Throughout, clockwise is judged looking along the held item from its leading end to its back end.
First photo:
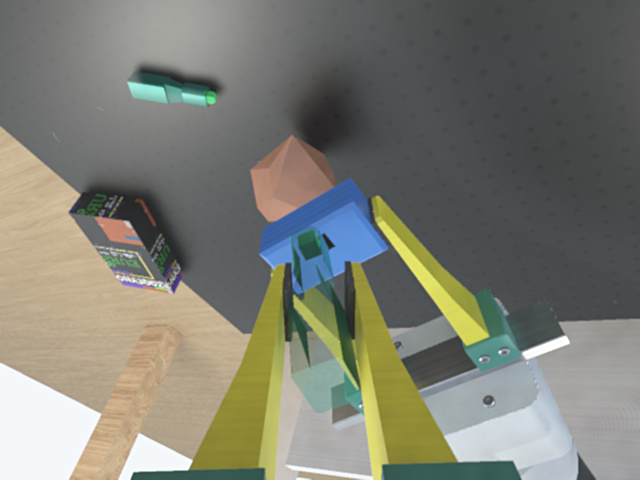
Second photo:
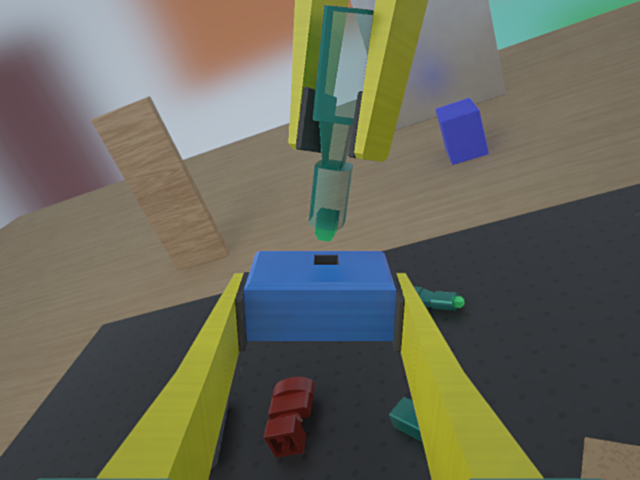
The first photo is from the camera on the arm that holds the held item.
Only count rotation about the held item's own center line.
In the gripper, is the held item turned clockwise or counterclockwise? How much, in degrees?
21 deg clockwise
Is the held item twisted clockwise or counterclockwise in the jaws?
clockwise
